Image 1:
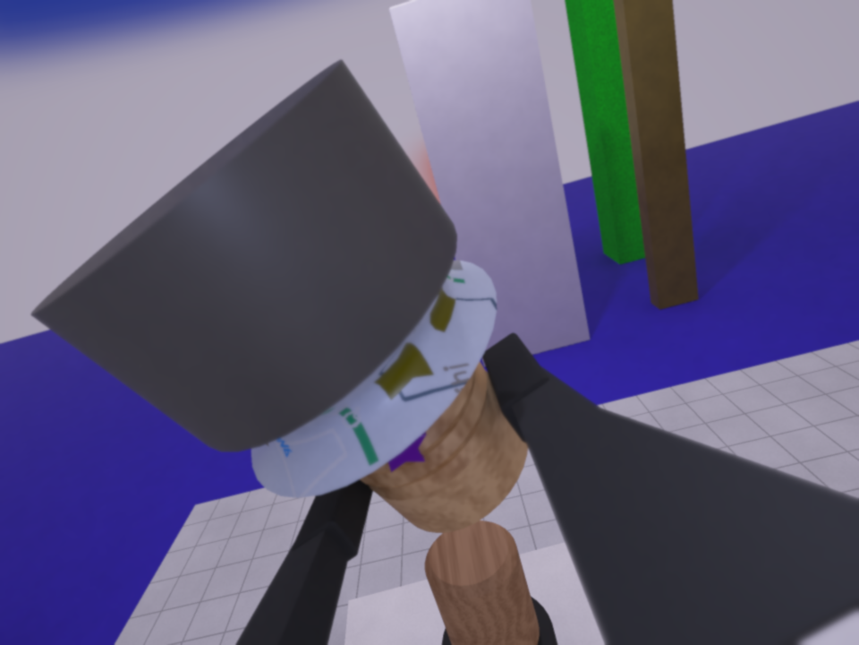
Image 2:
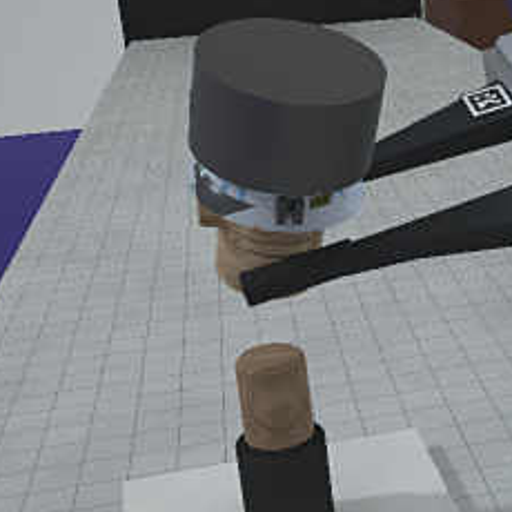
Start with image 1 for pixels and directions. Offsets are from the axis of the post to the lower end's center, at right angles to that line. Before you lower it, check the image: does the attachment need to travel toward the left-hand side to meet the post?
Yes
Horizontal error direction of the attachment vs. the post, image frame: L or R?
R
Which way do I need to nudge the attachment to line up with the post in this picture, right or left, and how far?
Left, 4.7 mm
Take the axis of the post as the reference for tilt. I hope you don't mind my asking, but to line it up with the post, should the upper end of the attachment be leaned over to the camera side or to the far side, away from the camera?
Far side
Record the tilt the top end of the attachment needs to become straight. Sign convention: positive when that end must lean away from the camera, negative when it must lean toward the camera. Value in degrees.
9.1°
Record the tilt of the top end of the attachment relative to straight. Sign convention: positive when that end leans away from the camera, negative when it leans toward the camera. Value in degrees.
-9.1°
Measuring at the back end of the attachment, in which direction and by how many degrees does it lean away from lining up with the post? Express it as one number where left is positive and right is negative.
+19.8°
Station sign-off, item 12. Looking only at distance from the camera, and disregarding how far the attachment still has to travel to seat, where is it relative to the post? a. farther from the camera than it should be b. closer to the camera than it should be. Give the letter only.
b
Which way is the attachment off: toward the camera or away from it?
Toward the camera, 3.5 mm.
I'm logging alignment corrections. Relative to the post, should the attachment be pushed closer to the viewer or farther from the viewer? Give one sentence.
It should be pushed farther from the viewer.
